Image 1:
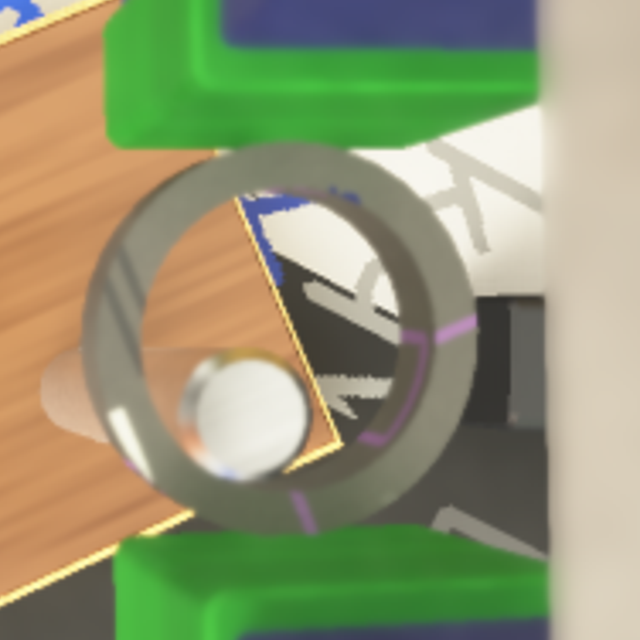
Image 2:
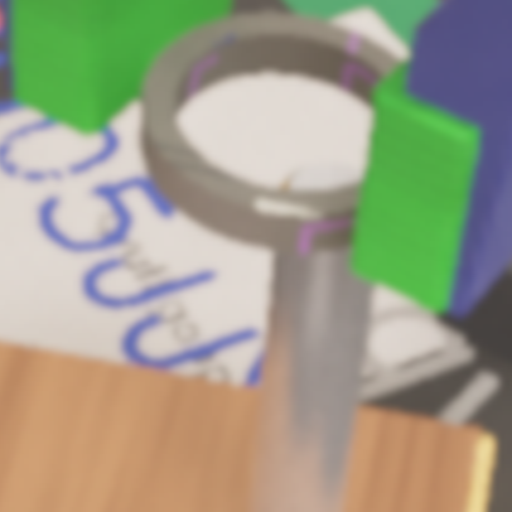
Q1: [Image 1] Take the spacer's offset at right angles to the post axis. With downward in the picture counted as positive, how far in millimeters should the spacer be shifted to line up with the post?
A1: +6.1 mm
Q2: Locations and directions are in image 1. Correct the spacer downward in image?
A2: Yes
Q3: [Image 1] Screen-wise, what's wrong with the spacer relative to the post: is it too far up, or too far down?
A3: It's too far up on the screen.
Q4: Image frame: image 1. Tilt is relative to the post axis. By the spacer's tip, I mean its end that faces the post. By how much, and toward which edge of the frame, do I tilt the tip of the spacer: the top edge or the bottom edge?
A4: 3° toward the bottom edge
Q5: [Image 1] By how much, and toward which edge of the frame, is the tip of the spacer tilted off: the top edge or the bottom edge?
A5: 3° toward the top edge
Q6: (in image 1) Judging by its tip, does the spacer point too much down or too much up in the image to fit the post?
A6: up
